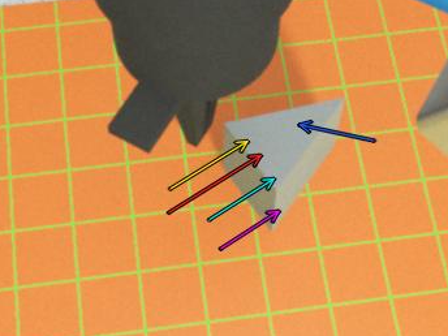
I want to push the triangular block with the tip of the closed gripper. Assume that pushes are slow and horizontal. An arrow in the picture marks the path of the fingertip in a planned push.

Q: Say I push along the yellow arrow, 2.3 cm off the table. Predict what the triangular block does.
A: It slides, and turns clockwise by about 35° (seen from above).
